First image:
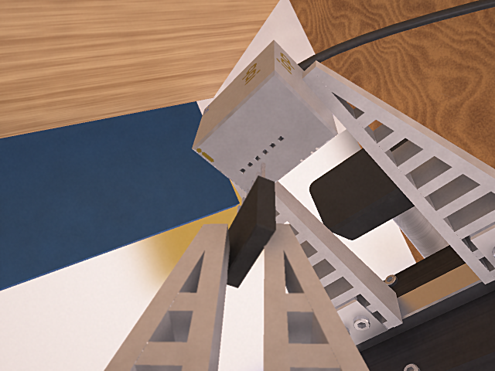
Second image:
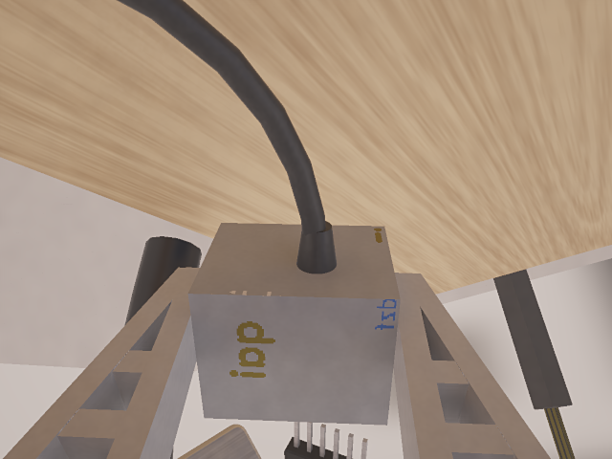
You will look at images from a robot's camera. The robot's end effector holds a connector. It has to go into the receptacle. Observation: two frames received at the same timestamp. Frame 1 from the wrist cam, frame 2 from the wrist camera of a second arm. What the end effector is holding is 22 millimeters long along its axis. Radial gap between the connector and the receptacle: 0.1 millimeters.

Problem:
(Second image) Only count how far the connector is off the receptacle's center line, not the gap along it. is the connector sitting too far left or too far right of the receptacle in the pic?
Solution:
too far right
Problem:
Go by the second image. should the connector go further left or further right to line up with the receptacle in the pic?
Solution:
further left
